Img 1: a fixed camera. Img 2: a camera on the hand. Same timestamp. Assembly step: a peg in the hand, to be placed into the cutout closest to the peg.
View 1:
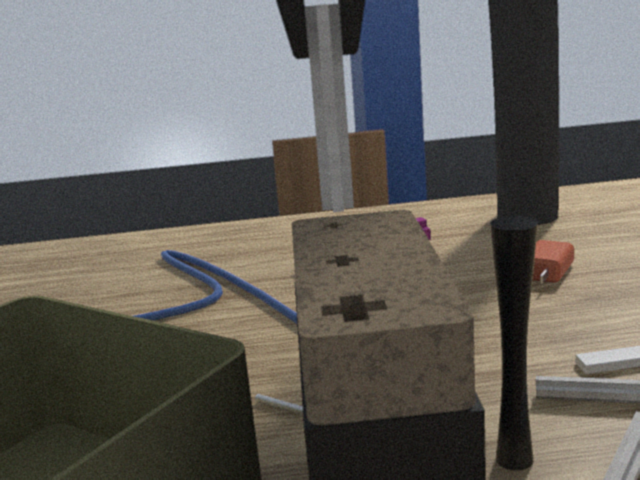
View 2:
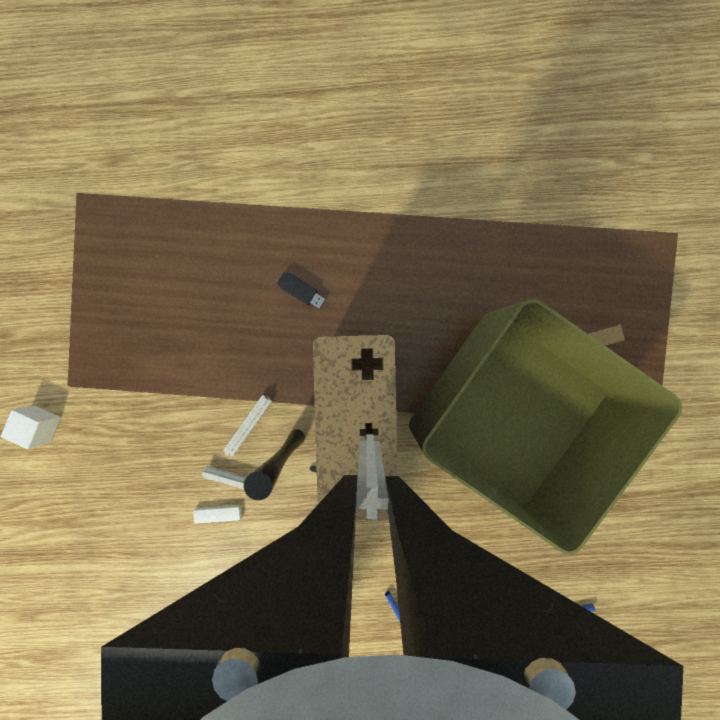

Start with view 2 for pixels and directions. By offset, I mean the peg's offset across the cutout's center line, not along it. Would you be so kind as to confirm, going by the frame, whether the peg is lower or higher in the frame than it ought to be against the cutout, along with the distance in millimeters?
Lower, 1.7 mm
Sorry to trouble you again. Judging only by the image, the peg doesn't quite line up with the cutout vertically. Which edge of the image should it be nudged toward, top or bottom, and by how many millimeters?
Top, 1.7 mm
